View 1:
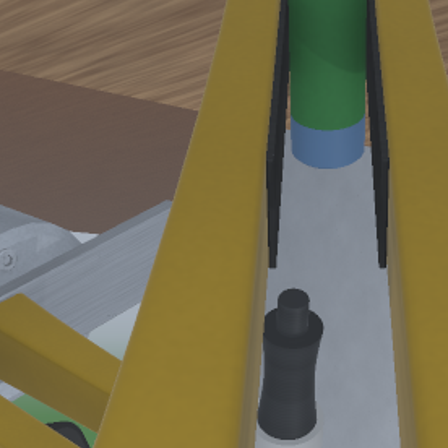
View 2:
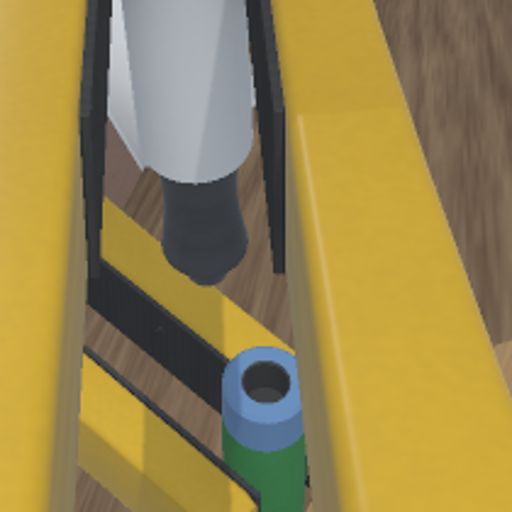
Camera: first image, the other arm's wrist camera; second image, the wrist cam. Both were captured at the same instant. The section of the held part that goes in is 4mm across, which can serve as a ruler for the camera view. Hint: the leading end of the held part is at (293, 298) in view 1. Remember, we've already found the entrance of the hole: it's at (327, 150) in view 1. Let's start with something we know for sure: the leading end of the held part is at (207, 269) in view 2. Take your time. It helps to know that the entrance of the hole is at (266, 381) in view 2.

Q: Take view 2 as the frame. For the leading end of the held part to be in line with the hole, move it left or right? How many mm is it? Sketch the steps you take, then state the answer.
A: Tip at (207, 269), hole at (266, 381)
Gap along the axis ≈ 19.4 mm
Pushed straight in, it lands at (209, 386)
Its miss has a component of 57.0 px left
Scale that way ≈ 9.8 px/mm
Offset = 57.0 / 9.8 = 5.8 mm
So: Right, 5.8 mm

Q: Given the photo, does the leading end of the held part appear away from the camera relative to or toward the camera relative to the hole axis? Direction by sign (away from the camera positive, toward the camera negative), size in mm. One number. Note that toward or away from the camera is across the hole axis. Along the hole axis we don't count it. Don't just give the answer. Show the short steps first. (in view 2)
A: View 2: tip at (207, 269), hole at (266, 381)
View 1: tip at (293, 298), hole at (327, 150)
Let g be the gap along the axis, d the offset away from view 2's camera, and s the offset to the right in view 2
s ≈ -5.8 mm
In view 2 it looks 9.9 mm out along the axis: 0.55 g + 0.84 d + 0.03 s = 9.9
In view 1 it looks 18.5 mm out along the axis: 0.85 g + 0.35 d - 0.4 s = 18.5
Solving: g = 19.3 mm, d = -0.6 mm
So: -0.6

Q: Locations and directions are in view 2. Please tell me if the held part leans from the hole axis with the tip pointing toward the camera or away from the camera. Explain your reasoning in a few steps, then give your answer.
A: If it were straight, the held part would be seen about 37° from end-on
It's seen about 34° from end-on
Its back end leans 37 - 34 = 3° toward the camera, so its tip points away from the camera
So: Away

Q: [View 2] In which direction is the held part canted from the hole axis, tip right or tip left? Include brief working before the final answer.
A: Tip at (207, 269)
30 mm back along its center line: (189, 60)
If it were straight, that would be at (203, 47)
The difference has a component of 13.9 px left
At about 12.04 px/mm, that's 13.9 / 12.04 = 1.2 mm
Its back end leans asin(1.2 / 30) = 2° that way, so its tip points right
So: Right
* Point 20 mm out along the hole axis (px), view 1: (328, 282)
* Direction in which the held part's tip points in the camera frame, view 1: [0.06, -0.91, -0.42]
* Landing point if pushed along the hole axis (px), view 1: (291, 168)

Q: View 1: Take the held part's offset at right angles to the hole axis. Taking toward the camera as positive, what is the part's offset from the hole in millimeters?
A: 3.8 mm

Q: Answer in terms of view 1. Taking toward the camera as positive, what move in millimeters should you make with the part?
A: -3.8 mm

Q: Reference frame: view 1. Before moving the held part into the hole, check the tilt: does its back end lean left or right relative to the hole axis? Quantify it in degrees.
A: Left, 4 degrees
